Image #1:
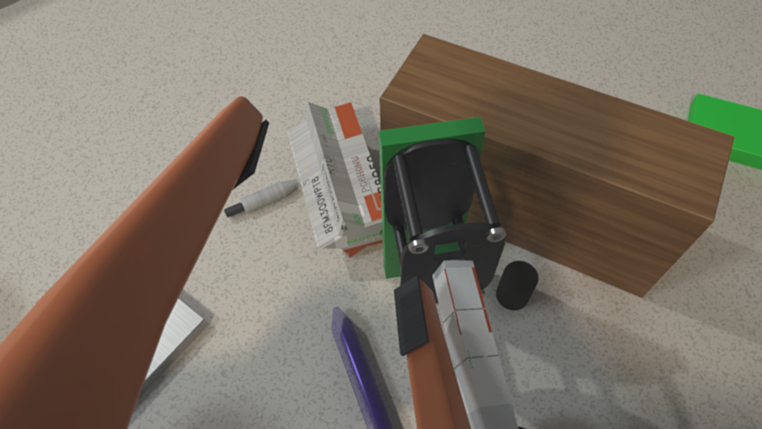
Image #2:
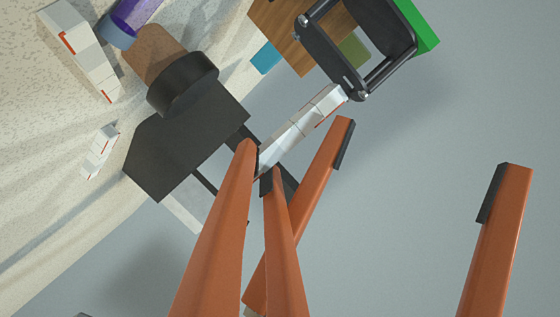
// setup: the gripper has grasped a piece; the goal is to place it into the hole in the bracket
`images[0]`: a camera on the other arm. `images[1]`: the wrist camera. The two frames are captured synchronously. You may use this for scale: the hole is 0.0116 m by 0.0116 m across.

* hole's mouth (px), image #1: [450, 250]
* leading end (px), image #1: [451, 266]
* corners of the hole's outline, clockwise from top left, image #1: [435, 245], [468, 240], [464, 255], [433, 260]
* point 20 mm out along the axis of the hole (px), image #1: [463, 302]
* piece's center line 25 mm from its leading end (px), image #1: [468, 334]
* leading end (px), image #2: [339, 90]
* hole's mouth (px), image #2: [347, 84]
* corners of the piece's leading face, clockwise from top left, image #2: [332, 82], [339, 84], [348, 97], [340, 95]
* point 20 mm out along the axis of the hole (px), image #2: [323, 107]
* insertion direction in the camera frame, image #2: [0.74, -0.68, -0.04]
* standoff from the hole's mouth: 6 mm
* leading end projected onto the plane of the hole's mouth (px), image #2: [347, 83]
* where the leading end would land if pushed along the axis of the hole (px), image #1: [448, 252]

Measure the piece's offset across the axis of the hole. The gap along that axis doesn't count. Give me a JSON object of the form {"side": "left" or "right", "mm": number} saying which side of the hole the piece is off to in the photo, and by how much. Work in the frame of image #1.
{"side": "left", "mm": 1}

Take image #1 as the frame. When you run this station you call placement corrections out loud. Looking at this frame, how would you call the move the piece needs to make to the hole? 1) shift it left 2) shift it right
2

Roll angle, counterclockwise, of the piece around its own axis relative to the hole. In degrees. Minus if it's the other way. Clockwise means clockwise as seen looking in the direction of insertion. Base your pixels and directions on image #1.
-17

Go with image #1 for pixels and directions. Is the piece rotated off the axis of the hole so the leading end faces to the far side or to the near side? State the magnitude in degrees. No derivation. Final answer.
1° to the near side

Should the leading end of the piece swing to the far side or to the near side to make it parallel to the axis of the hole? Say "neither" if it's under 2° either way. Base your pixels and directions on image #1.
neither

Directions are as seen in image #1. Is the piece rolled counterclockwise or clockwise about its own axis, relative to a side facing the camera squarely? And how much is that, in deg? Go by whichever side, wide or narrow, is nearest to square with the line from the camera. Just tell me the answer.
28° clockwise

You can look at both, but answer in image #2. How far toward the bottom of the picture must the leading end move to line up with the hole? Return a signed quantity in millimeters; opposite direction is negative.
1
